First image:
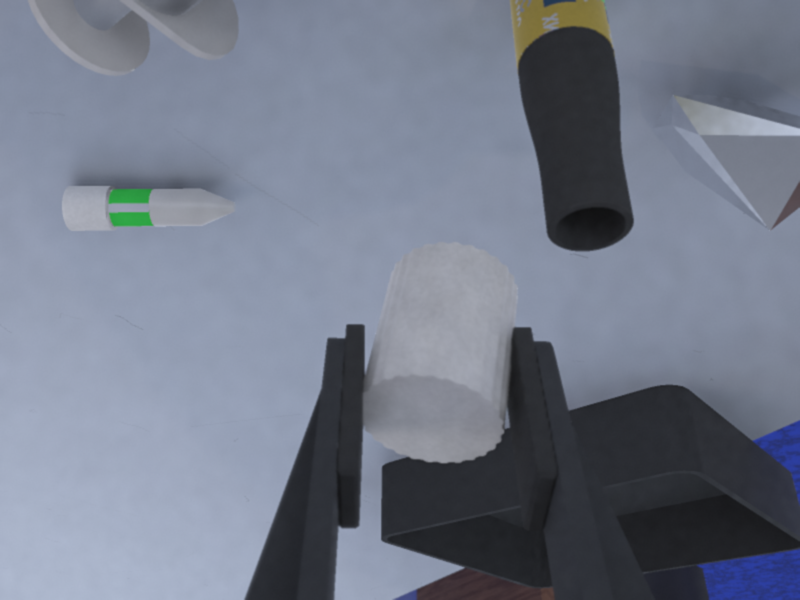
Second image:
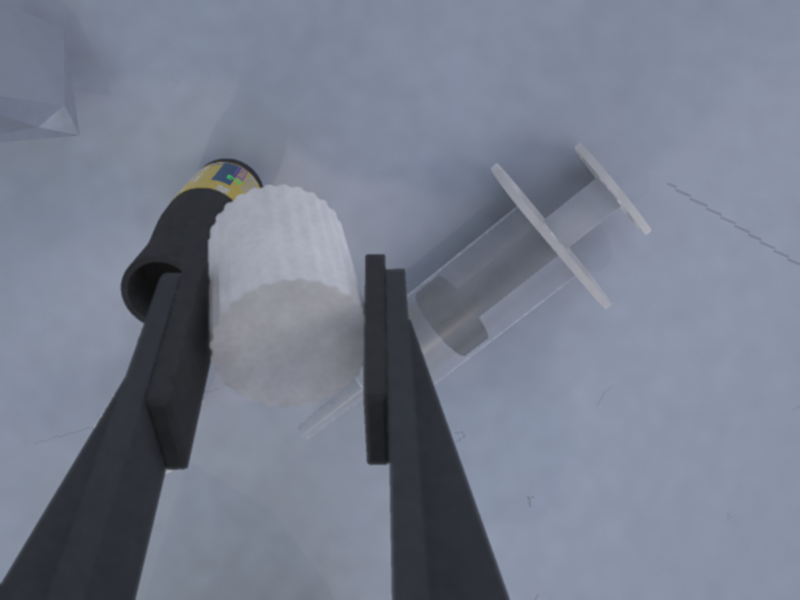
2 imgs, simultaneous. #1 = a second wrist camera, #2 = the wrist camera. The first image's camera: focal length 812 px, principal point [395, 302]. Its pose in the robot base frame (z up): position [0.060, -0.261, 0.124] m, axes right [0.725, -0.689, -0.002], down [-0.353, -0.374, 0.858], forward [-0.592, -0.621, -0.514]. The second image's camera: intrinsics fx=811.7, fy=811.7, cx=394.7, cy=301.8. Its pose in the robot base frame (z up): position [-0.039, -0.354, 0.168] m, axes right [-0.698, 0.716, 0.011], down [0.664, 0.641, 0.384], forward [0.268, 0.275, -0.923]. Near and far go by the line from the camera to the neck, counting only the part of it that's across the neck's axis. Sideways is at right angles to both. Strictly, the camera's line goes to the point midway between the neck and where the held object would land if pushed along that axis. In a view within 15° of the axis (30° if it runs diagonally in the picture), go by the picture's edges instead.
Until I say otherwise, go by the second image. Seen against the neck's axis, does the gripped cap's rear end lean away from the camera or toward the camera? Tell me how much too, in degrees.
Away, 5 deg
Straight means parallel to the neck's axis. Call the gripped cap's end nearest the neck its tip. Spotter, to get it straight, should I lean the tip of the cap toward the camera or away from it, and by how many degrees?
Away from the camera, 5°
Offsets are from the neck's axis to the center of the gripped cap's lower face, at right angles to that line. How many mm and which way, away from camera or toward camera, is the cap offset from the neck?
17.2 mm toward the camera.
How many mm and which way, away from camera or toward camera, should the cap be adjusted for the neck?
17.2 mm away from the camera.
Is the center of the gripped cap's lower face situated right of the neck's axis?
Yes
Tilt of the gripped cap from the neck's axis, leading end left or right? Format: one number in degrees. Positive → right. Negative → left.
-15
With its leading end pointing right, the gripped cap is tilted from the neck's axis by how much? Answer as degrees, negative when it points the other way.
-15
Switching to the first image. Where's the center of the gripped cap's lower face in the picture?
[453, 289]
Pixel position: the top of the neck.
[590, 228]
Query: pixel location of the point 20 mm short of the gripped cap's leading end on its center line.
[433, 400]
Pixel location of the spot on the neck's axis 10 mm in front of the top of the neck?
[599, 289]
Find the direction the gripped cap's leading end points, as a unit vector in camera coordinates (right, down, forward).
[0.18, -0.72, 0.67]
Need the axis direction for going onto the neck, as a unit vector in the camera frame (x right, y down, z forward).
[0.00, -0.86, 0.51]
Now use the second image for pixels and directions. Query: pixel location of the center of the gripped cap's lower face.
[277, 245]
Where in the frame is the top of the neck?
[160, 292]
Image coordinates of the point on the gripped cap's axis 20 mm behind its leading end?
[290, 329]
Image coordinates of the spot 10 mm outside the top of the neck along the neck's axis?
[142, 320]
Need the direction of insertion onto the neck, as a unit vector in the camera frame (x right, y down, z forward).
[-0.01, -0.38, 0.92]
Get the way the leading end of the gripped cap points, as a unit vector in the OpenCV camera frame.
[-0.19, -0.56, 0.81]
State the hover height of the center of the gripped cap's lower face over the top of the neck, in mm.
5.0 mm
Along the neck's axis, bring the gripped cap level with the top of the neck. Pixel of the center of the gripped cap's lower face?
[281, 234]
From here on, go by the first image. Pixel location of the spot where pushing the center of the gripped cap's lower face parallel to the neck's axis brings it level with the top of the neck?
[452, 261]
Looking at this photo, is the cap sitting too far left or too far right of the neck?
It's sitting too far left.
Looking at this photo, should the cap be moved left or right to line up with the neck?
It should be moved right.
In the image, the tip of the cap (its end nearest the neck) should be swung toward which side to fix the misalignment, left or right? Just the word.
left
